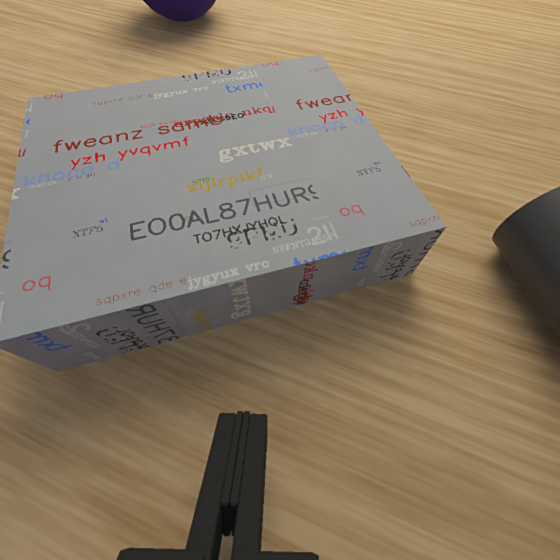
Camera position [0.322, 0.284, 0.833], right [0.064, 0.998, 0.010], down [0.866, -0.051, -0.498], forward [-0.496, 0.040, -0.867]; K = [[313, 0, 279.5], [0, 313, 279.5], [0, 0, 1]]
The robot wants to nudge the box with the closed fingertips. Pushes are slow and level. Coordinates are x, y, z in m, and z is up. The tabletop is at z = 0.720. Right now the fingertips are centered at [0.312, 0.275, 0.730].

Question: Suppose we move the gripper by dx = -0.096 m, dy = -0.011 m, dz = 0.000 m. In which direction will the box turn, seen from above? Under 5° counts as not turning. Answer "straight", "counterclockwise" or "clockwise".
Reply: straight
